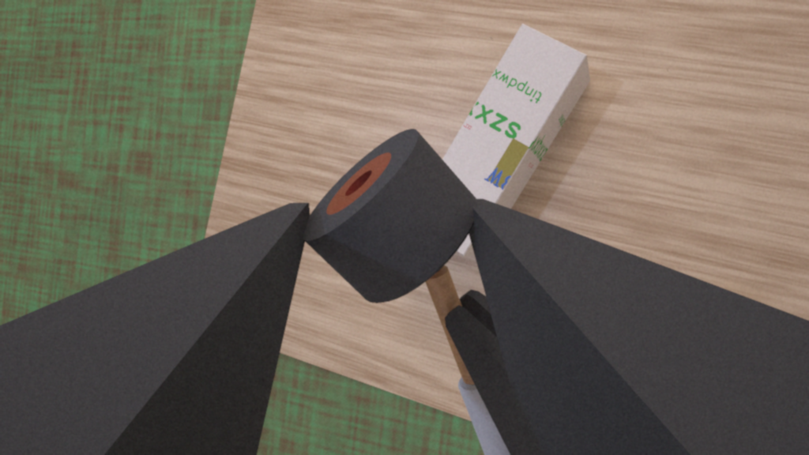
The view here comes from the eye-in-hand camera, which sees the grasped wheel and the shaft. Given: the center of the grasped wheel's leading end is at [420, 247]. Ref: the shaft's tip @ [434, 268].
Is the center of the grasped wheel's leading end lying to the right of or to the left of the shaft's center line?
Left
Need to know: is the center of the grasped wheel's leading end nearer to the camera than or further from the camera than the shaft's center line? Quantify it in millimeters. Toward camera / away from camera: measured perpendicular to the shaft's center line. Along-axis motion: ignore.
3.8 mm nearer
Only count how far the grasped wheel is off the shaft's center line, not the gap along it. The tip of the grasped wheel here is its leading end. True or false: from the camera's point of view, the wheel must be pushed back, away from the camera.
True
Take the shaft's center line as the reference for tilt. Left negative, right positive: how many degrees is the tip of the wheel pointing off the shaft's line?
21°
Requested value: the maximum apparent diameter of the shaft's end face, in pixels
19
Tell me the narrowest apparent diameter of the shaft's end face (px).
8
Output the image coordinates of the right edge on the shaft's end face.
[443, 265]
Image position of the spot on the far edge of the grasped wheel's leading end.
[410, 222]
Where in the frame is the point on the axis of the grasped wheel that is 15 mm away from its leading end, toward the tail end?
[375, 201]
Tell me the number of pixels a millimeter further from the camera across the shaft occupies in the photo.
1.8
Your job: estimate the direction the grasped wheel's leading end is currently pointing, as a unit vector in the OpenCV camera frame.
[0.65, 0.68, 0.33]
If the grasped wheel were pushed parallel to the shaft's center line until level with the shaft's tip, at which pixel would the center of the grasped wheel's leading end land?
[431, 277]
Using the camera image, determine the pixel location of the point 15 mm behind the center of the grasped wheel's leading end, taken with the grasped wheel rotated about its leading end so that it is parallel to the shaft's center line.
[397, 188]
